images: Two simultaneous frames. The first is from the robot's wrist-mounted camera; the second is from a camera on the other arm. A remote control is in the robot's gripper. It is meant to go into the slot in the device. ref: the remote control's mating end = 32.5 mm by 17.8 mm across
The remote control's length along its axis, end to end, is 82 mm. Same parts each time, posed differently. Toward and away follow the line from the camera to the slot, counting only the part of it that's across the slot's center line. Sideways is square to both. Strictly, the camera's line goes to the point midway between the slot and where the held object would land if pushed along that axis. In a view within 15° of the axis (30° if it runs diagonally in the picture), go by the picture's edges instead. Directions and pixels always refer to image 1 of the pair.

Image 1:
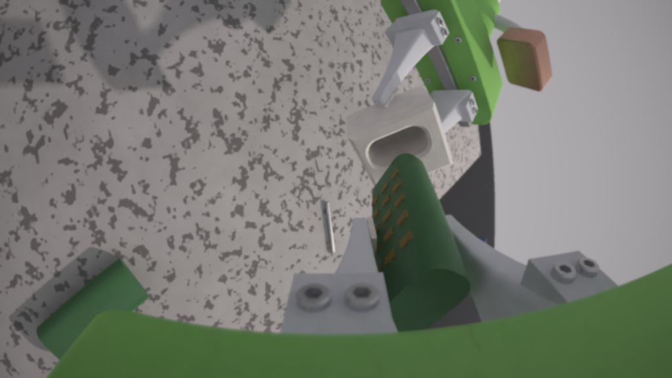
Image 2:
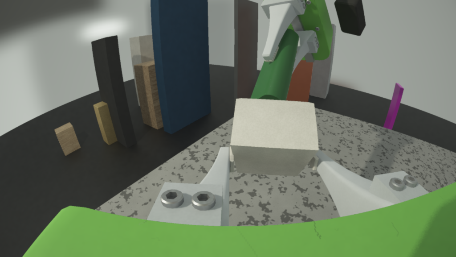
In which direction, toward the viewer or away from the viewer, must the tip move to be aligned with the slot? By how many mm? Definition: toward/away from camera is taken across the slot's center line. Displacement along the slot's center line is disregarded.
Toward, 9 mm
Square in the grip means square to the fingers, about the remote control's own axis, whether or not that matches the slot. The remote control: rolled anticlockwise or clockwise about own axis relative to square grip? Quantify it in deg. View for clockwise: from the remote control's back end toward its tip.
Clockwise, 31°
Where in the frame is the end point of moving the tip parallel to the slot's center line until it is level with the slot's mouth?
x=393, y=164
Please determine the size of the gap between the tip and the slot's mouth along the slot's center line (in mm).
16 mm

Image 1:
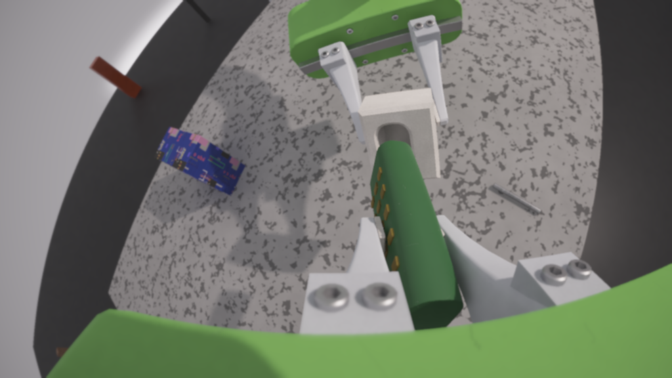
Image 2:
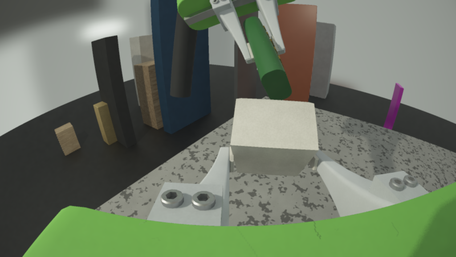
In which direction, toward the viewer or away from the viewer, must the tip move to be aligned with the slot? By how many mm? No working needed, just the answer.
Away, 5 mm
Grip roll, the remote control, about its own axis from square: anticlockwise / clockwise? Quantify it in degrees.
Clockwise, 7°
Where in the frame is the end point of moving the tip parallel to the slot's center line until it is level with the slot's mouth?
x=394, y=144
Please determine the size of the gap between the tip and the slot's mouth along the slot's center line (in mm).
26 mm

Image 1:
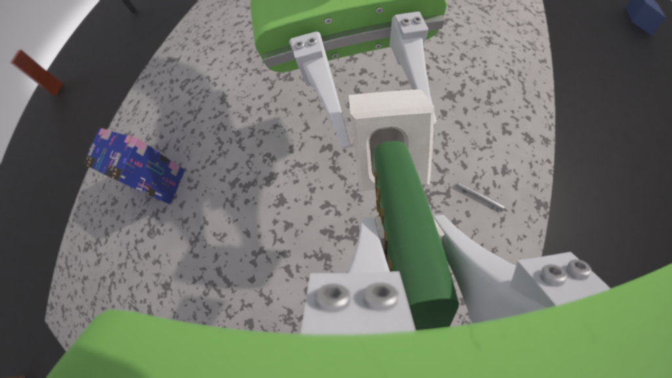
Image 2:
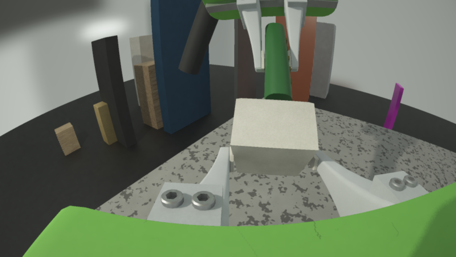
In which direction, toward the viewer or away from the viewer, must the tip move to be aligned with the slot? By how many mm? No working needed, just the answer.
0 mm
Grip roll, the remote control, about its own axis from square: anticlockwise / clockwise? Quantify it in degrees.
Anticlockwise, 6°
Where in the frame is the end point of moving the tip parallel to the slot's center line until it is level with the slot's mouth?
x=388, y=157
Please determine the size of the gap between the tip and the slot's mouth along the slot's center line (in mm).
11 mm
